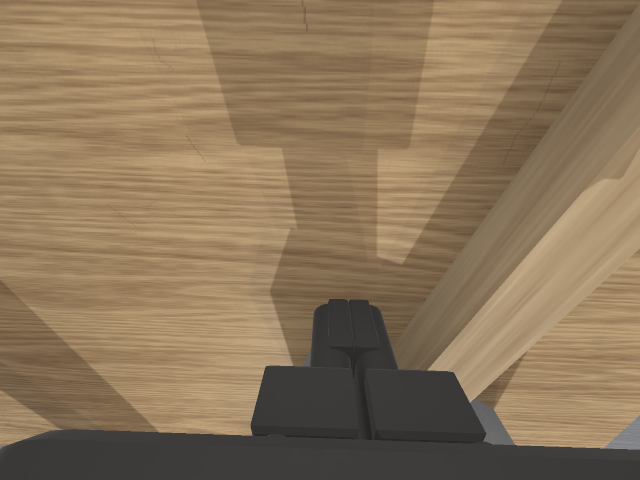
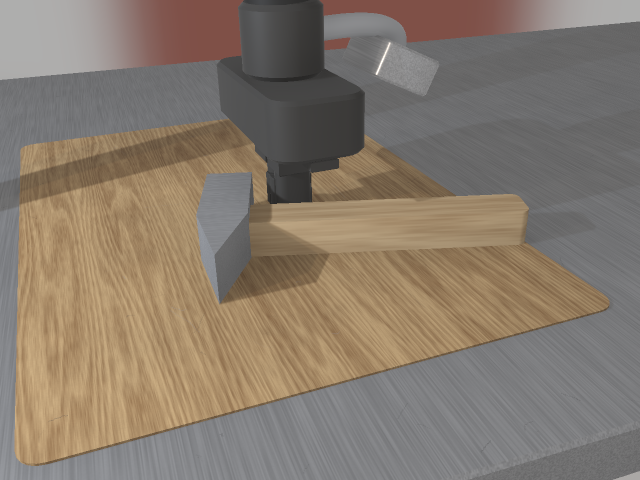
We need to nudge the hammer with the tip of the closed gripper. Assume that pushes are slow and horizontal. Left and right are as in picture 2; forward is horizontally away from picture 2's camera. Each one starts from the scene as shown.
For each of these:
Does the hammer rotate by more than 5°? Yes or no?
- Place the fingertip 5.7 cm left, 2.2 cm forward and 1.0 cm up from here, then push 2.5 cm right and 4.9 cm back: No
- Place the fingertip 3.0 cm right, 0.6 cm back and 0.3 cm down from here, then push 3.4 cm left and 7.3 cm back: Yes
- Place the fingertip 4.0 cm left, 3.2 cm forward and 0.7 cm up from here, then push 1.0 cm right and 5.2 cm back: No
